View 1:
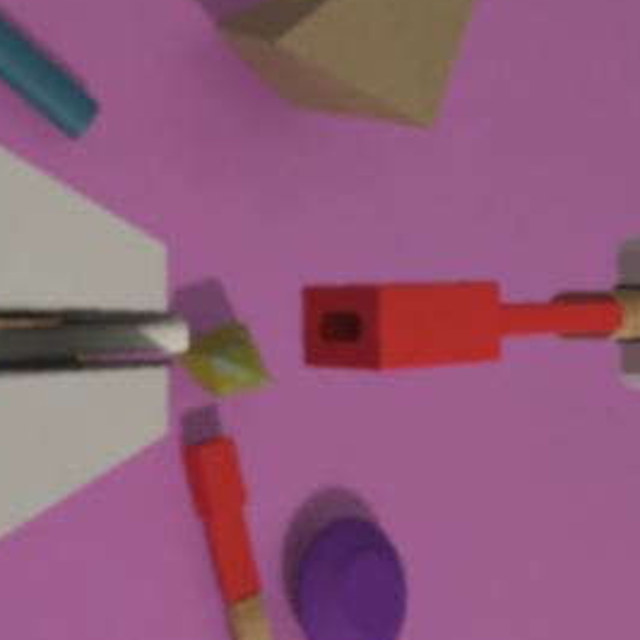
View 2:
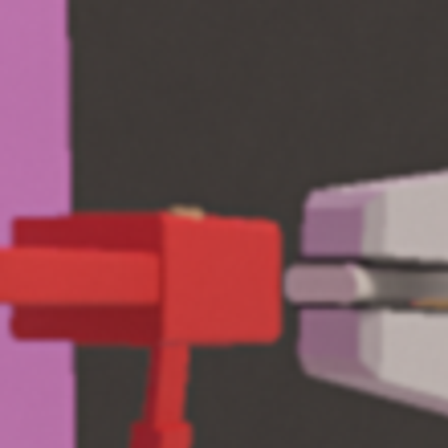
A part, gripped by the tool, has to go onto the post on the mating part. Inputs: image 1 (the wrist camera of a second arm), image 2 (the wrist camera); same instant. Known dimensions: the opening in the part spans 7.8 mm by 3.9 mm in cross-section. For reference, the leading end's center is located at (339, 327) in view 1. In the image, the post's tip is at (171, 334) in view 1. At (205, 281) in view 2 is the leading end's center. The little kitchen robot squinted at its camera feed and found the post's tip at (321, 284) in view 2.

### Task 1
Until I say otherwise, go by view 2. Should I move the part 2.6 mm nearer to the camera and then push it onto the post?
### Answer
Not yet. Tilt the part's tail end 5 degrees nearer to the camera, pivoting on its leading end. Then make that move, and push it straight on.

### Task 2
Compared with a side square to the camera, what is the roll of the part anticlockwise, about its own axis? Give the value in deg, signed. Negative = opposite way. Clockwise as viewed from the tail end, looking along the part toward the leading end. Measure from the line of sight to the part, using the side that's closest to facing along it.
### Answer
0
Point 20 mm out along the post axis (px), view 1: (321, 326)
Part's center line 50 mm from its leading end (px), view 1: (590, 314)
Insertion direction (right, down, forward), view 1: [-0.86, 0.02, -0.51]
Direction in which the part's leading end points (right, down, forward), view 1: [-0.81, 0.01, -0.58]
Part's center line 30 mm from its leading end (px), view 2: (25, 277)
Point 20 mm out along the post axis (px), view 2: (251, 284)
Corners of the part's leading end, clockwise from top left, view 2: (135, 224), (279, 223), (279, 341), (134, 337)
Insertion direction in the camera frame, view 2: [0.50, 0.07, 0.86]
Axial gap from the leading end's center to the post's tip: 24.6 mm
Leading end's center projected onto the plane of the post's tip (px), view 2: (295, 281)
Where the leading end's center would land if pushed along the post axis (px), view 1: (159, 336)

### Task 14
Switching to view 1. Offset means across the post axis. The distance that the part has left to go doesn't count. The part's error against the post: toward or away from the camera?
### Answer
Away

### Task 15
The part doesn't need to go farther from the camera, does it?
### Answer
No, it doesn't.
